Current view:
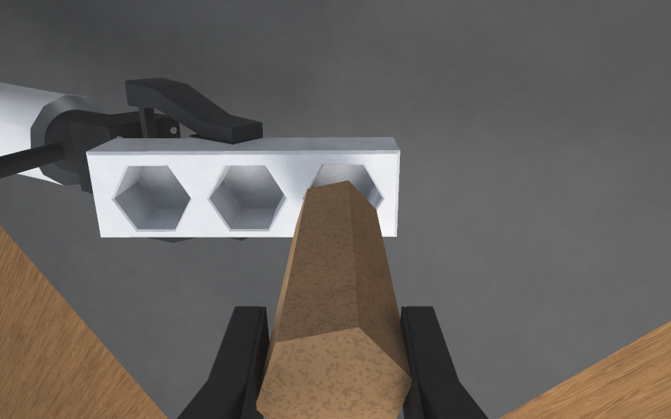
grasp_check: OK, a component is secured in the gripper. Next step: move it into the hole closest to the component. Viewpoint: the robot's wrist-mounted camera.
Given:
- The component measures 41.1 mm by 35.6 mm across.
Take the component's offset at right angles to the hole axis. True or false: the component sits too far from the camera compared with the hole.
True
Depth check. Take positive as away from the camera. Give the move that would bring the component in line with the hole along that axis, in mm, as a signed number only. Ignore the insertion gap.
-3.5
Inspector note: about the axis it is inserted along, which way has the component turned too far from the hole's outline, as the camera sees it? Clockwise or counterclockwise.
counterclockwise
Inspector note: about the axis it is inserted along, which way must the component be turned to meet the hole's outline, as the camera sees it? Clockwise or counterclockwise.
clockwise
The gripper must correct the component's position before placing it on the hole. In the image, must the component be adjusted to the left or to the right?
To the right
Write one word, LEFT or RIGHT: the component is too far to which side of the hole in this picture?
LEFT
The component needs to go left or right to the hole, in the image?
Right
